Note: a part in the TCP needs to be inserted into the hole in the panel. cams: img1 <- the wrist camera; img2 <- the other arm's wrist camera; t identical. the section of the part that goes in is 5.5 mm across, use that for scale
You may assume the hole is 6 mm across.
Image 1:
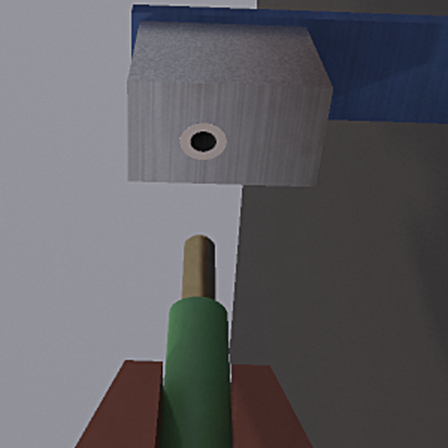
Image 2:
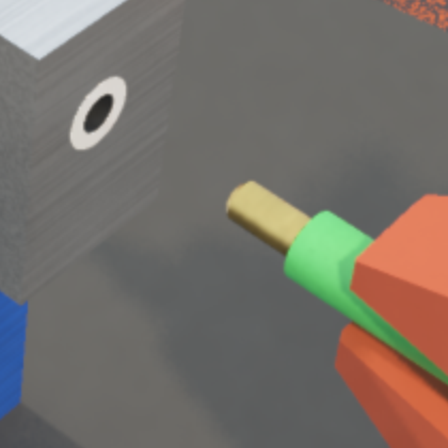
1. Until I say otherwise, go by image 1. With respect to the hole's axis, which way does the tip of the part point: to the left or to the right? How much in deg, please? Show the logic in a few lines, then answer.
Tip at [199, 241]
20 mm back along its center line: [197, 394]
If it were straight, that would be at [201, 391]
The difference has a component of 4.8 px to the left
At about 7.39 px/mm, that's 4.8 / 7.39 = 0.6 mm
Its back end leans asin(0.6 / 20) = 2° that way, so its tip points to the right
Answer: 2° right
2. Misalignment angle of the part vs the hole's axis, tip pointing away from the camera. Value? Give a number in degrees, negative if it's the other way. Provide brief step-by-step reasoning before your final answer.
If it were straight, the part would be seen about 55° from end-on
It's seen about 57° from end-on
Its back end leans 57 - 55 = 2° further from the camera, so its tip points nearer to the camera
Answer: -2
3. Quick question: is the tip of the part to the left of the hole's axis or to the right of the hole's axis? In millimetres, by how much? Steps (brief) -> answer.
Tip at [199, 241], hole at [203, 141]
Gap along the axis ≈ 22.3 mm
Pushed straight in, it lands at [198, 141]
Its miss has a component of 5.1 px to the left
Scale that way ≈ 4.41 px/mm
Offset = 5.1 / 4.41 = 1.2 mm
Answer: 1.2 mm left
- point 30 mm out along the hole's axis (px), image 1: [207, 289]
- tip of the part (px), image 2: [237, 197]
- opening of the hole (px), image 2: [98, 113]
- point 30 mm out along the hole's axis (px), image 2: [286, 236]
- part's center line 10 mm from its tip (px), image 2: [302, 240]
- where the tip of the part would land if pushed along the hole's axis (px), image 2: [98, 107]
